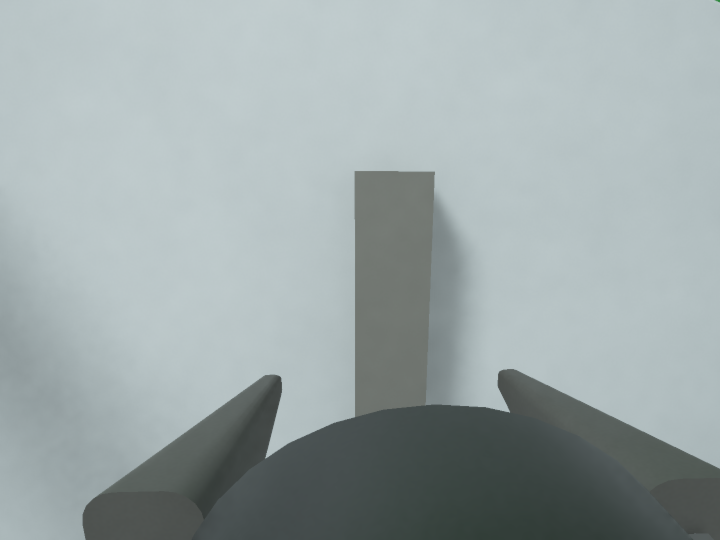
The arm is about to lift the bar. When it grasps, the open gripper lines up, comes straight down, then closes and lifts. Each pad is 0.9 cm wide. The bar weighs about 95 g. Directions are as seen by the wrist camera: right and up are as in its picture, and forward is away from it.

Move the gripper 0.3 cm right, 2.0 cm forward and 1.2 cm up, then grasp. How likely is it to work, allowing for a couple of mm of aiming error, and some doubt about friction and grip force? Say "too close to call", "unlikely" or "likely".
too close to call
